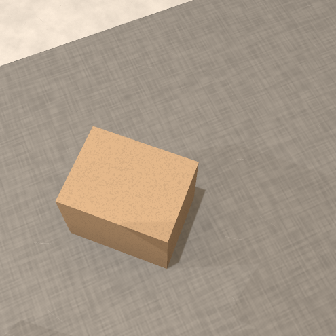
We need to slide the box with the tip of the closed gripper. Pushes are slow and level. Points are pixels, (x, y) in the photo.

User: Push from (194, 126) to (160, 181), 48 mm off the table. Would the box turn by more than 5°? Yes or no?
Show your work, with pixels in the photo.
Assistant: In the photo, it goes mostly down.
The center of mass is at (131, 199). Projected to the push's height, it's at (129, 189).
The push's line passes right of the center of mass.
Pushing down, right of the center of mass, turns it clockwise.
Answer: Yes
